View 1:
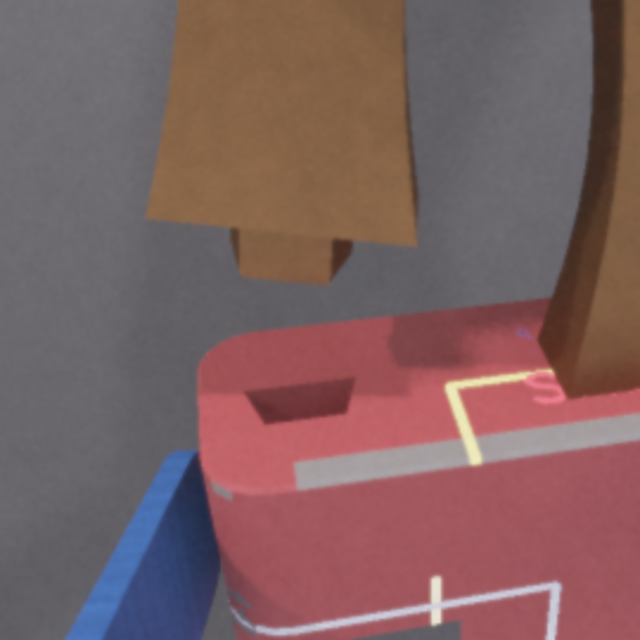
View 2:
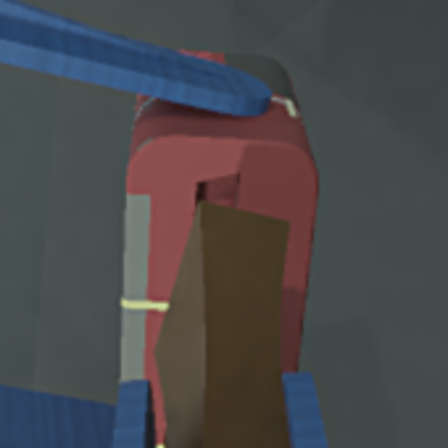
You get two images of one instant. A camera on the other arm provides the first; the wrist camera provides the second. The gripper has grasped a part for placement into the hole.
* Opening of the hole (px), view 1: x=302, y=401
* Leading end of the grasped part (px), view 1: x=288, y=266
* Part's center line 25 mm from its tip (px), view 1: x=297, y=17
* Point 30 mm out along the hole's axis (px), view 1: x=275, y=152
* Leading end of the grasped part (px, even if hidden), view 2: x=218, y=260
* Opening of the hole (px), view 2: x=215, y=211
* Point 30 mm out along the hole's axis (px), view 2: x=221, y=302
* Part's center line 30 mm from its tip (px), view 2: x=221, y=399
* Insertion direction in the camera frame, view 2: [-0.02, -0.46, 0.89]
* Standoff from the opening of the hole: 17.6 mm
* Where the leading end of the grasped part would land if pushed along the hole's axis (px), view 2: x=215, y=211
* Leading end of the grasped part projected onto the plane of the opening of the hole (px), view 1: x=303, y=401
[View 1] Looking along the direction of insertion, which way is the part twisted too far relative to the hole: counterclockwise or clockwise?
clockwise
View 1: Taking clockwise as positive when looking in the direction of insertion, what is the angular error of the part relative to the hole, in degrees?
11.4°
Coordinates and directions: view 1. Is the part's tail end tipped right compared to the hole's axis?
Yes
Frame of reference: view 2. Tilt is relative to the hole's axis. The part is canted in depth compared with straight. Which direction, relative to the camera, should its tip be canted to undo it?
Away from the camera
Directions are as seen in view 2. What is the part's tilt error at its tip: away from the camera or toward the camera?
The tip is off by 7.0° toward the camera.
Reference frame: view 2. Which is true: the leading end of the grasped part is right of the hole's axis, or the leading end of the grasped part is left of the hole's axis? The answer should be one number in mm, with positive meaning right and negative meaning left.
0.0
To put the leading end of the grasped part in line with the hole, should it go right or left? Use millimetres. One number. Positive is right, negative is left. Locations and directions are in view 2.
0.0
